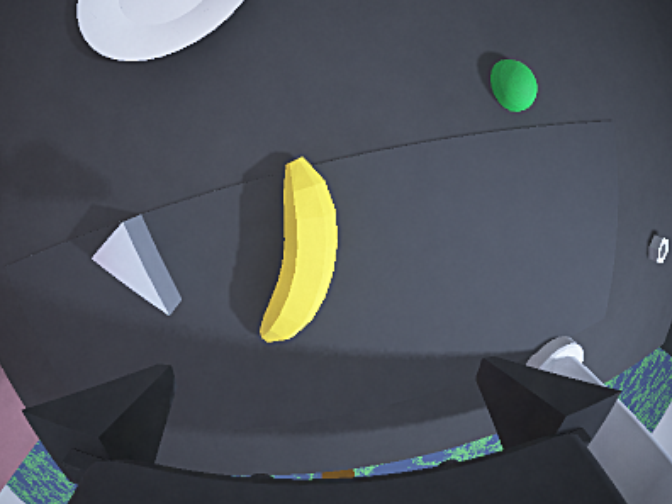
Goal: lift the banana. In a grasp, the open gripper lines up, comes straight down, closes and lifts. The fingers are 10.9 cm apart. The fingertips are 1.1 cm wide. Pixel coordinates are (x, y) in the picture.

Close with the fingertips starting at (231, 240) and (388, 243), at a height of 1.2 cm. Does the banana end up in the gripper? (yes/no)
yes
